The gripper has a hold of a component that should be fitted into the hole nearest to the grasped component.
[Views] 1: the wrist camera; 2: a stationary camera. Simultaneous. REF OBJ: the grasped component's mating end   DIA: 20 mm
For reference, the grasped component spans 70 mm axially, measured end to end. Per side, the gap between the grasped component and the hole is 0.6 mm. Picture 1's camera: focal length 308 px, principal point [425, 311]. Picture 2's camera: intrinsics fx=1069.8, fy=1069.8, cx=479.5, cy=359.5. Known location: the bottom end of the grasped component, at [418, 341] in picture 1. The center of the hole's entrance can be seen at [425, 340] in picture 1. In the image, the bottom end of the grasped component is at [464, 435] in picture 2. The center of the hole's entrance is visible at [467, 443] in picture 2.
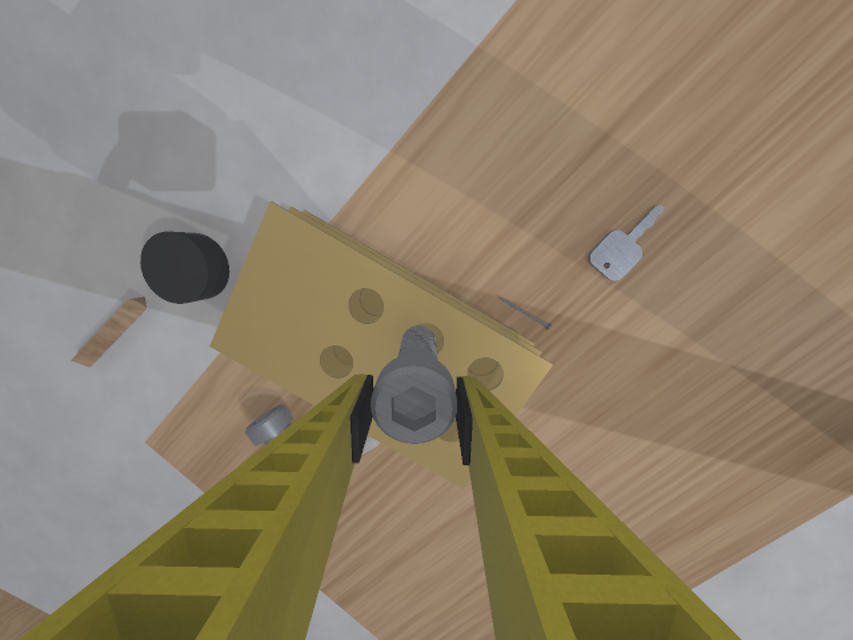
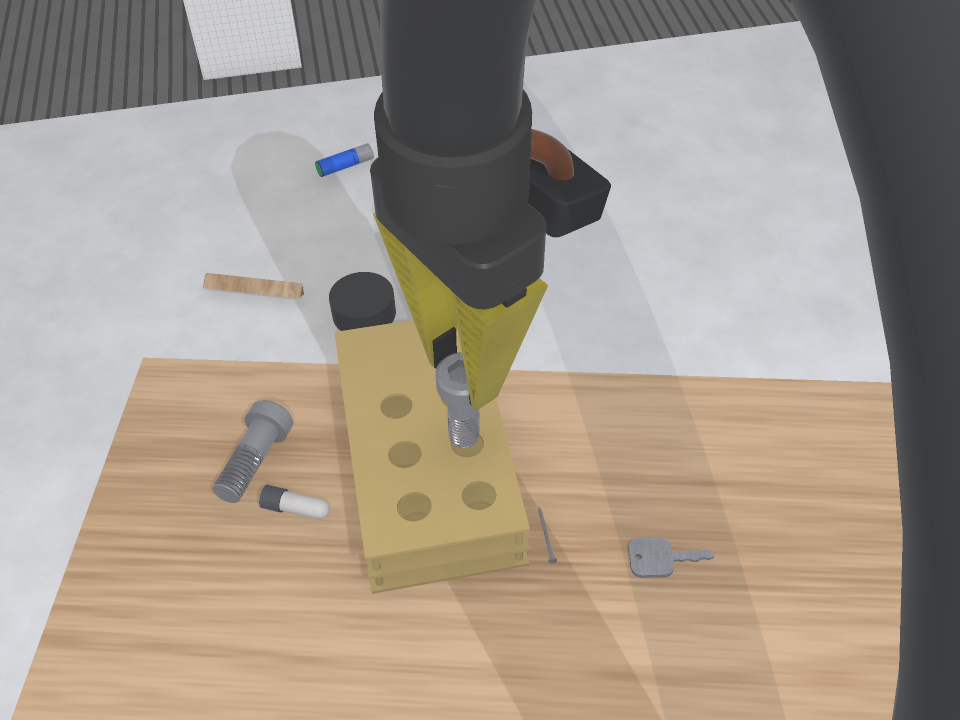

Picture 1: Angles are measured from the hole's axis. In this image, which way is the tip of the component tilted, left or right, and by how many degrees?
Left, 5.2 degrees
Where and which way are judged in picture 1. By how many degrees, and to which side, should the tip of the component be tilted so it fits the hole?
5.2° to the right
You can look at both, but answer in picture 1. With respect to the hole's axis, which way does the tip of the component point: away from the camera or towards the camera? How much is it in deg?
1.1° towards
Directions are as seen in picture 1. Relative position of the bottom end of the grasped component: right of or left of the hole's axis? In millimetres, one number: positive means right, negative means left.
-3.7
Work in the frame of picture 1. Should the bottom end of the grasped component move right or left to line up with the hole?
Right
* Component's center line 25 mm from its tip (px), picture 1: [417, 358]
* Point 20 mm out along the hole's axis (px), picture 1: [422, 351]
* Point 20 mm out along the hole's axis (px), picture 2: [466, 424]
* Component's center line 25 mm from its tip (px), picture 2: [463, 414]
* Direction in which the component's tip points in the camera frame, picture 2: [0.01, 0.59, 0.81]
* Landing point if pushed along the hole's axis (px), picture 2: [464, 439]
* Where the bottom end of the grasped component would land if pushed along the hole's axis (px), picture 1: [419, 339]
